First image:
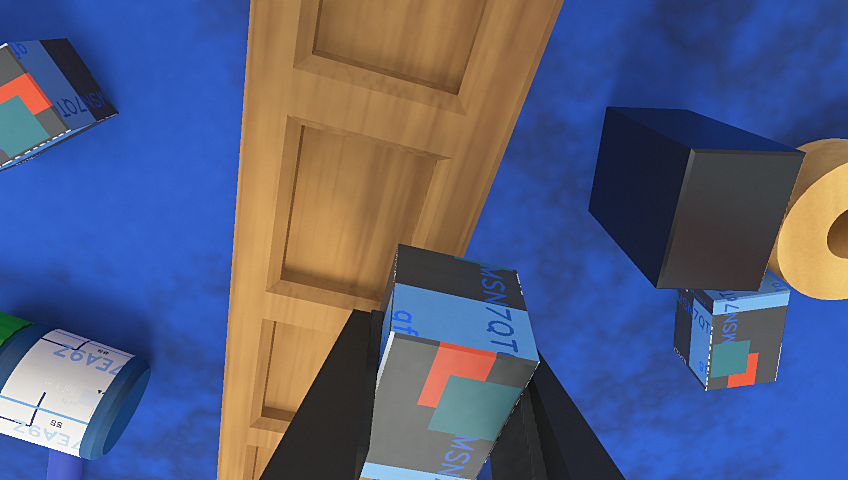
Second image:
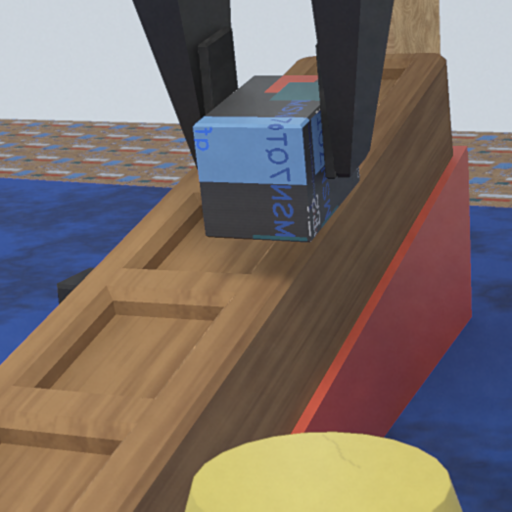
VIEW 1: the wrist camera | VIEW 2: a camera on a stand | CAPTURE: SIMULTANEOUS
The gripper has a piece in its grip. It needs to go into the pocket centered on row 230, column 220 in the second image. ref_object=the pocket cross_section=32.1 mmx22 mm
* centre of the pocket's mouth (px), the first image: (350, 231)
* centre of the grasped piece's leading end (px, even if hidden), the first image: (433, 324)
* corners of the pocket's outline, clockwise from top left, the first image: (298, 129), (437, 166), (391, 311), (277, 286)
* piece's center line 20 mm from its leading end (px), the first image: (434, 418)
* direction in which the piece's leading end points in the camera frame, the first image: [0.00, -0.54, 0.84]
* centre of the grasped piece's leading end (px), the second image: (285, 209)
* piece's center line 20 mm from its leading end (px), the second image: (275, 104)
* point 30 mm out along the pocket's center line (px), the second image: (198, 84)
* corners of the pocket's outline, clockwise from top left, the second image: (198, 196), (299, 198), (244, 268), (136, 264)
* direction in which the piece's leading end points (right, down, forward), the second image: [0.12, 0.92, 0.37]
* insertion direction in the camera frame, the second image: [0.16, 0.90, 0.40]
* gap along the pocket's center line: 8.8 mm
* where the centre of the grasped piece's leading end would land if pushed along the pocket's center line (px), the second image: (290, 253)
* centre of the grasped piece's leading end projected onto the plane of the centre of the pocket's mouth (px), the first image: (434, 291)

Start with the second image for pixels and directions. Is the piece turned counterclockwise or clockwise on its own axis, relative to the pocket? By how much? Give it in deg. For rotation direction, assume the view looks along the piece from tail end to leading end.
0°

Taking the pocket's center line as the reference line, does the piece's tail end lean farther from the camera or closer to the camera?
farther

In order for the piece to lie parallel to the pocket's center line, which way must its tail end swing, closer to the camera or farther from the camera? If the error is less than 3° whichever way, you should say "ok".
ok

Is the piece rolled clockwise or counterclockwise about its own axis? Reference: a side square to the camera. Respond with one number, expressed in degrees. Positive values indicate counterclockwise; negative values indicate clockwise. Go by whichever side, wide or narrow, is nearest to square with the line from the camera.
-21

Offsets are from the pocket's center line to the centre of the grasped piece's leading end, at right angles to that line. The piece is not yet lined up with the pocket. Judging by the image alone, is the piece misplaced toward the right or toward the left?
Toward the right

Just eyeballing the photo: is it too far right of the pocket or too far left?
It's too far right.

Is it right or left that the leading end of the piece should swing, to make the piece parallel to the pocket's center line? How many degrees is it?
right, 2°

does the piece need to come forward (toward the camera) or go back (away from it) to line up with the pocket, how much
back, 15.0 mm

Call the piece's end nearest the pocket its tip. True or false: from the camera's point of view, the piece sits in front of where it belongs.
True
